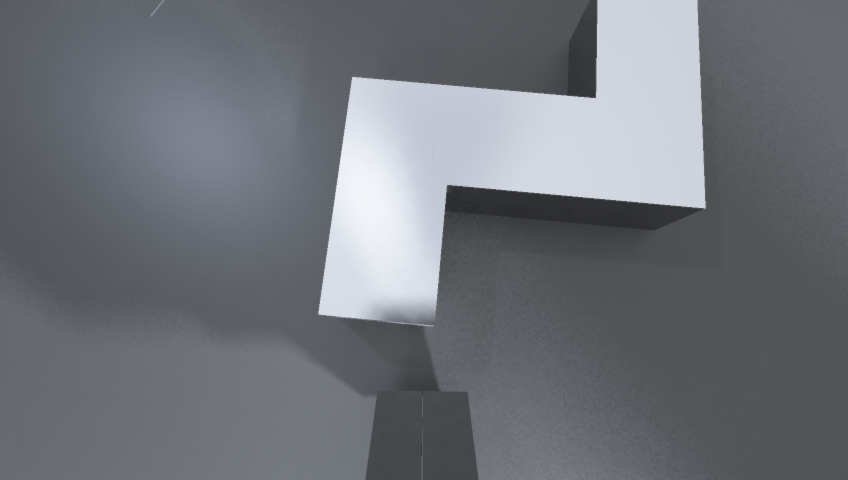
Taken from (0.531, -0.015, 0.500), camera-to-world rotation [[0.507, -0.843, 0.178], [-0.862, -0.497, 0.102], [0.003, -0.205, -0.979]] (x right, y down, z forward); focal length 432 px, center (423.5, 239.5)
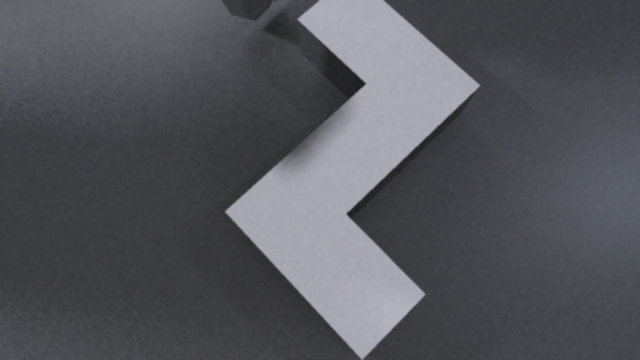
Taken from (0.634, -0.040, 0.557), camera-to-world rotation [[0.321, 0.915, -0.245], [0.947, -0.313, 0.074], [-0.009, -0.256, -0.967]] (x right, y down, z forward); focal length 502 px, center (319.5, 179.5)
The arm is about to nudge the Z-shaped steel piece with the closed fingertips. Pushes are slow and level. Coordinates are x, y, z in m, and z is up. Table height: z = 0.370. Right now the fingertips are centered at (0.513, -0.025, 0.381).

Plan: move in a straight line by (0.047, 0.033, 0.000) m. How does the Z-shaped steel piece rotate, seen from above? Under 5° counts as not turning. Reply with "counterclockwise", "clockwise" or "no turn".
clockwise

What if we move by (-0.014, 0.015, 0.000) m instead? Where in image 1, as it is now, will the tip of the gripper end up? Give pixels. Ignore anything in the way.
(346, 427)
